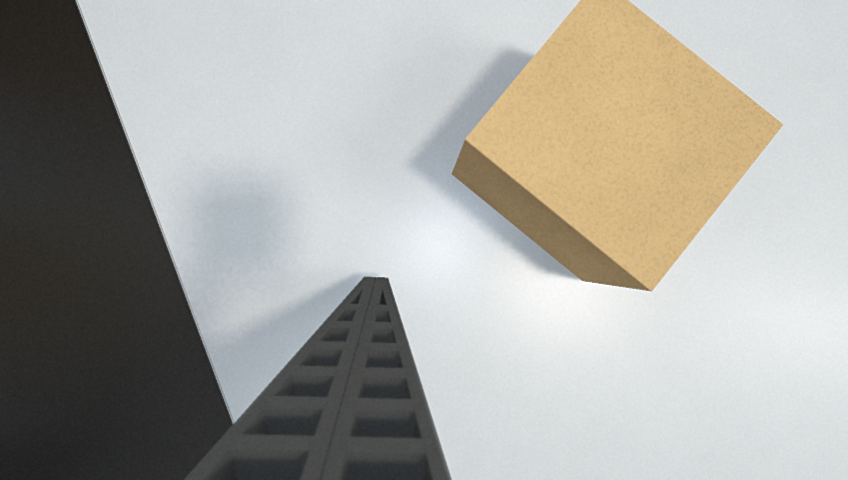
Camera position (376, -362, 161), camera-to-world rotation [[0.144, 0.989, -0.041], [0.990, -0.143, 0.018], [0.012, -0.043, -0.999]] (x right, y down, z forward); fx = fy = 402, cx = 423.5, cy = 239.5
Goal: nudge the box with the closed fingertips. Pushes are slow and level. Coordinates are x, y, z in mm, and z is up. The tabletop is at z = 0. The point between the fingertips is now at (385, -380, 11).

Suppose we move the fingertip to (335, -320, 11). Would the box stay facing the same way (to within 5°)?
No

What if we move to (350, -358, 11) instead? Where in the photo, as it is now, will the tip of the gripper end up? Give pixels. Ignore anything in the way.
(419, 187)

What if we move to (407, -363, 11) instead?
(427, 341)

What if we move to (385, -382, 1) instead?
(373, 286)

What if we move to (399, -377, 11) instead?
(389, 326)
